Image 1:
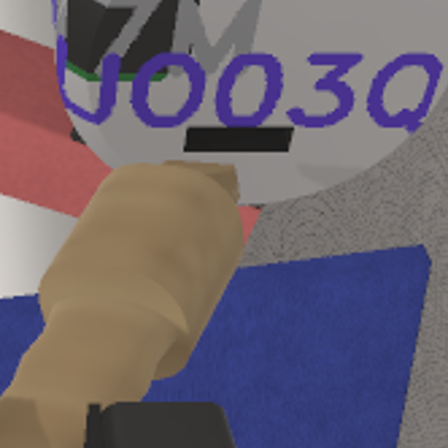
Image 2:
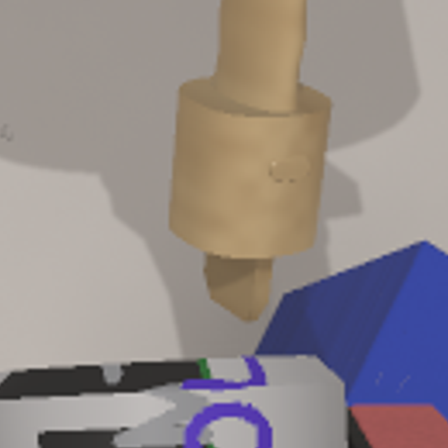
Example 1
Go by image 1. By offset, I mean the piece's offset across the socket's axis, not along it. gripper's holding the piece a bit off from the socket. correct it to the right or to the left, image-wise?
to the right
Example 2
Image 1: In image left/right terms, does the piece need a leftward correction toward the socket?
No
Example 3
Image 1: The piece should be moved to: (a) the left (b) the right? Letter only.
b
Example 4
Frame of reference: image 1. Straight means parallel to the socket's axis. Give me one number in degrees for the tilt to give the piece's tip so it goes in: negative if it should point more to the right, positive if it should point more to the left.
+26°
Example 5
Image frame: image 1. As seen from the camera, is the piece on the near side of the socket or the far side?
near
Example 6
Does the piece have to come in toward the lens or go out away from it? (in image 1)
out
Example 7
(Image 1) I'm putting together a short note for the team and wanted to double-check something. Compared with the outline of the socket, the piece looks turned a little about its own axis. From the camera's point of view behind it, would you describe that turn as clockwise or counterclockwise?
Counterclockwise
